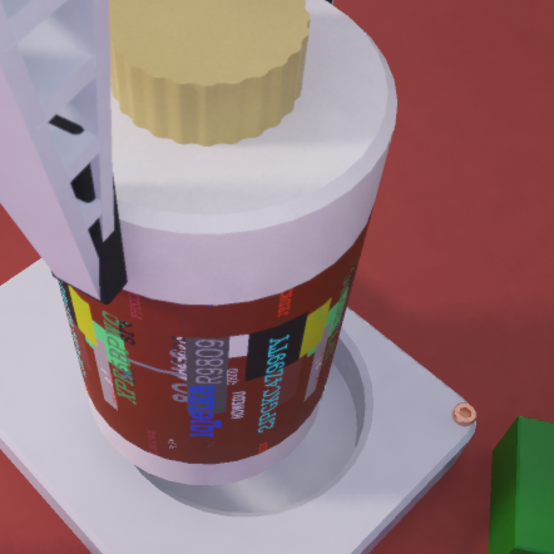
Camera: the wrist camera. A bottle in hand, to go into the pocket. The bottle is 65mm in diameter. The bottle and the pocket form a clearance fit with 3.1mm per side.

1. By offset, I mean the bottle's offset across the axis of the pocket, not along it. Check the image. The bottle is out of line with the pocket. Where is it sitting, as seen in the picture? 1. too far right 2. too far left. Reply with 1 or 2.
2

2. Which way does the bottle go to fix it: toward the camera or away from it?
Away from the camera, 0.9 mm.

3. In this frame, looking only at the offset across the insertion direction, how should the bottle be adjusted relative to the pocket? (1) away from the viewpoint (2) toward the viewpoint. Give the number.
1
